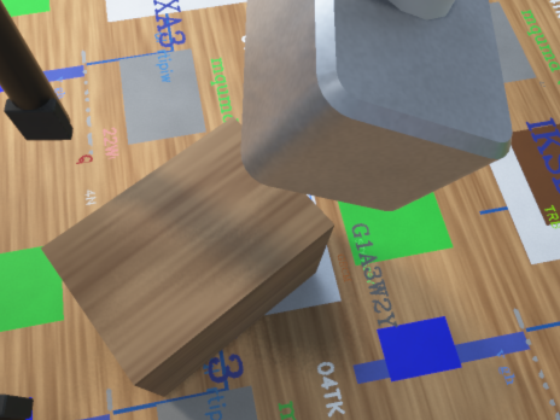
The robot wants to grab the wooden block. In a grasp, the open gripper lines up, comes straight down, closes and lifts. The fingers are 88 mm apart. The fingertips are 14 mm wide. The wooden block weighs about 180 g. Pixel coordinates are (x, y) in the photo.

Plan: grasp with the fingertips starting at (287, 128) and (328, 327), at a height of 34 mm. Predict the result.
It slips out as the fingers close.
